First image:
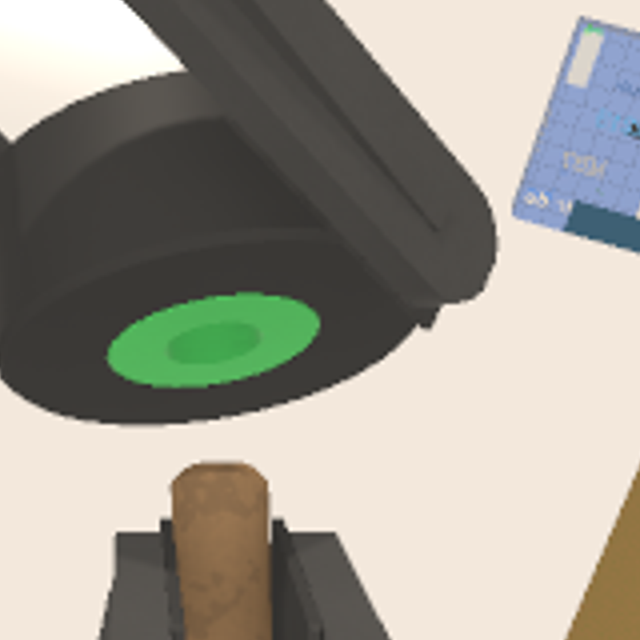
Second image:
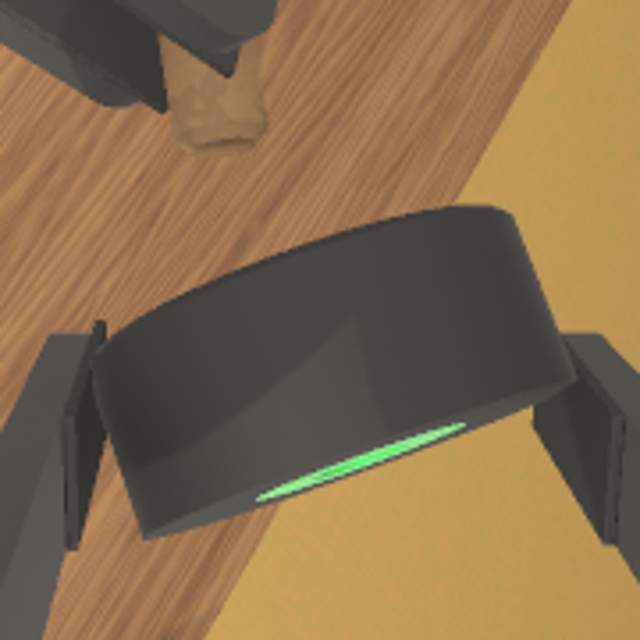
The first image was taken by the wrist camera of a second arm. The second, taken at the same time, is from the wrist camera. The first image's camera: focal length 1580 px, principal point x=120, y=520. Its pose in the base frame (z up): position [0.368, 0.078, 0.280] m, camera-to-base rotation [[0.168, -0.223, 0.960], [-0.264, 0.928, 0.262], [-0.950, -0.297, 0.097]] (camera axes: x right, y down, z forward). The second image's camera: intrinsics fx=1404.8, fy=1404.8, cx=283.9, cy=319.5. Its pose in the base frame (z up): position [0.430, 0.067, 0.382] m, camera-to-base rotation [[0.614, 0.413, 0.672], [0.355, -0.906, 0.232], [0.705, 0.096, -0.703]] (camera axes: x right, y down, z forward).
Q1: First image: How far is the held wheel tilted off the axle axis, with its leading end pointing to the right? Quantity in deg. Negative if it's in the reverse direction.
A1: +8
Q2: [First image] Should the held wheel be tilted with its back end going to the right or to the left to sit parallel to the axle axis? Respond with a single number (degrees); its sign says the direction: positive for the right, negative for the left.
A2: +8
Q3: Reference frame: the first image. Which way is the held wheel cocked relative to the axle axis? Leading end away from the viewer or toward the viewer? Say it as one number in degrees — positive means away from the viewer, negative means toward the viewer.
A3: -6
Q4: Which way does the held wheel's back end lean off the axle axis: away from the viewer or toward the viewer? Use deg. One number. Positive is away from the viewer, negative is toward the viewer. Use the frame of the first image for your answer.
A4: +6
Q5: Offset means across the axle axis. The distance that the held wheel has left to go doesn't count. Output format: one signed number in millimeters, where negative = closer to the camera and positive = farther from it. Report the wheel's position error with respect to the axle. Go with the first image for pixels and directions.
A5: 6.4
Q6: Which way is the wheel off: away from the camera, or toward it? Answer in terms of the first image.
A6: away
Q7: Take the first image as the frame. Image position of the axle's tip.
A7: x=219, y=469
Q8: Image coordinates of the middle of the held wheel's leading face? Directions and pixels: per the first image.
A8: x=213, y=344
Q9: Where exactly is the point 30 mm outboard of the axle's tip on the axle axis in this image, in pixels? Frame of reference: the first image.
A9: x=215, y=156
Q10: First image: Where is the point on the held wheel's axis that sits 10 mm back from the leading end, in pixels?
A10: x=197, y=251
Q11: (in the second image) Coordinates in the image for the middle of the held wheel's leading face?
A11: x=299, y=293
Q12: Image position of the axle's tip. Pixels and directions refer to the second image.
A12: x=223, y=148
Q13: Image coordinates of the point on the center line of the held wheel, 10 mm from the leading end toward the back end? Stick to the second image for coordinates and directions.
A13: x=335, y=393
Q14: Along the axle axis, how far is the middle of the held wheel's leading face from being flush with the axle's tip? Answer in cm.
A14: 1.37 cm
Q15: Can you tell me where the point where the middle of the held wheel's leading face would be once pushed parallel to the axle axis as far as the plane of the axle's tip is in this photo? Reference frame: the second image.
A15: x=275, y=152
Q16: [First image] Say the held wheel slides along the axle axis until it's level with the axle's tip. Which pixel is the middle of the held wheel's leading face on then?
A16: x=215, y=484
